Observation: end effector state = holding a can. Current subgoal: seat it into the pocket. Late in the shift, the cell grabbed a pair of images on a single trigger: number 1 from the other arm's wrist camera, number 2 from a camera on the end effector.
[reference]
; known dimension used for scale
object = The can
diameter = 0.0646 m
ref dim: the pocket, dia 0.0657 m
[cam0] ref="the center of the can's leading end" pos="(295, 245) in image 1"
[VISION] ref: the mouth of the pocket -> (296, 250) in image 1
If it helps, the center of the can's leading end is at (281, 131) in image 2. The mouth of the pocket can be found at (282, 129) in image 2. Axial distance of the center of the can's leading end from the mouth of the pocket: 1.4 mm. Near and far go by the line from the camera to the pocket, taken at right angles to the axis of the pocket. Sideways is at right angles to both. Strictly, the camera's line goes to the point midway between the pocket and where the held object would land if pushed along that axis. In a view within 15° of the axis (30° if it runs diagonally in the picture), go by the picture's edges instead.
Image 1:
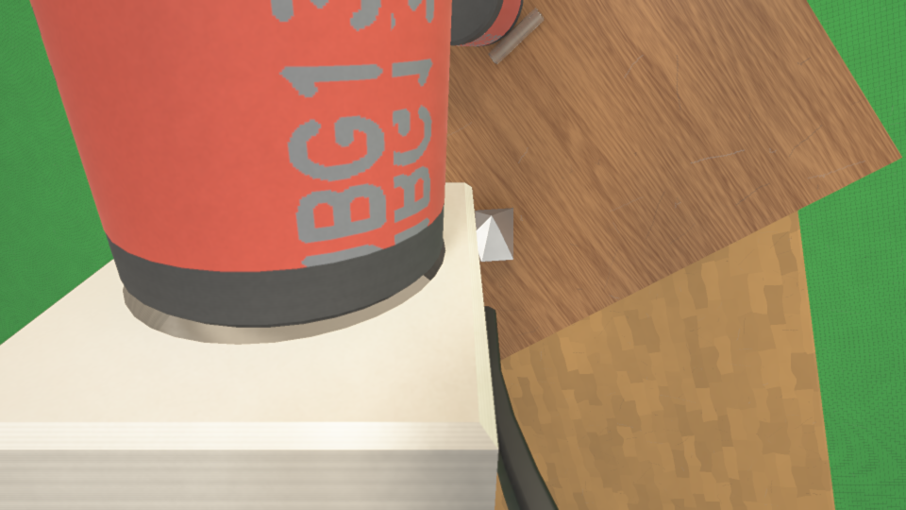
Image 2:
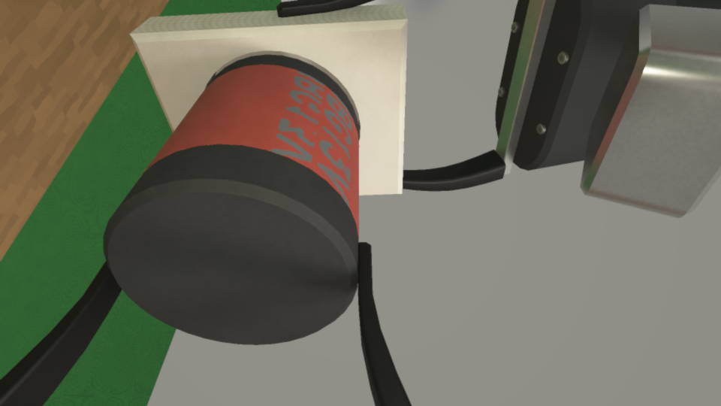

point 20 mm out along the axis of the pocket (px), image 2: (274, 157)
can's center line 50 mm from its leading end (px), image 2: (256, 210)
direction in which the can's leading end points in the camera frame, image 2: [0.00, -0.64, 0.77]
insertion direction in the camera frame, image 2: [0.00, -0.67, 0.74]
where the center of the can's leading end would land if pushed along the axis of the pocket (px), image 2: (282, 129)
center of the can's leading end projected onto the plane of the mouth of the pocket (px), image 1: (296, 250)

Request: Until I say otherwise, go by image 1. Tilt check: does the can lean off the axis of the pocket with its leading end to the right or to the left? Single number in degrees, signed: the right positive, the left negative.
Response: -2

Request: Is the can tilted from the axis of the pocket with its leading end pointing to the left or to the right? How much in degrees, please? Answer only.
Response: left, 2 degrees

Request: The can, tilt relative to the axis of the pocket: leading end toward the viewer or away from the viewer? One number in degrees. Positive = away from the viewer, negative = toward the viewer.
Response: 1

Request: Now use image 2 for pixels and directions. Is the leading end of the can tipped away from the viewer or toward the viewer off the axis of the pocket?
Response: away

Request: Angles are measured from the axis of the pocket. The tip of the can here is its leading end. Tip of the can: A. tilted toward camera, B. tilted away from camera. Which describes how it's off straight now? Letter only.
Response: B
